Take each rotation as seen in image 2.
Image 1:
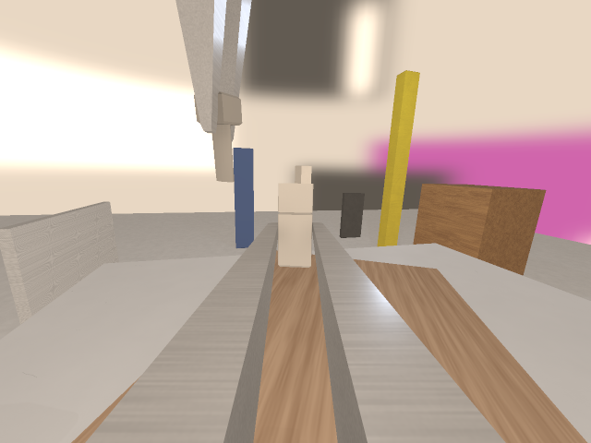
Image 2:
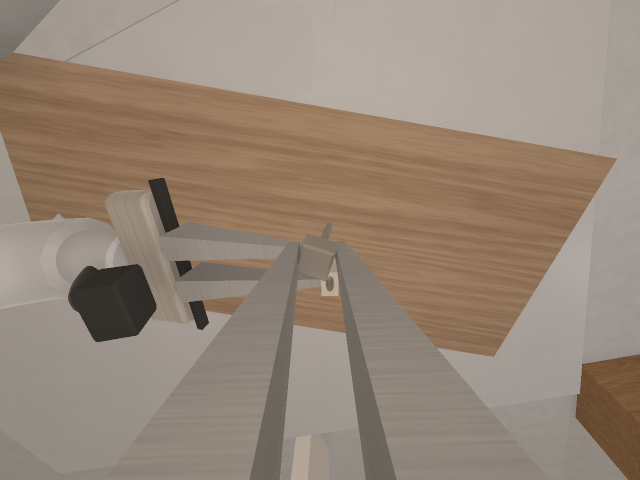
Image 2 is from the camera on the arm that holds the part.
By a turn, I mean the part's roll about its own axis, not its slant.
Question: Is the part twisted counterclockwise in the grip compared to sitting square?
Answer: No
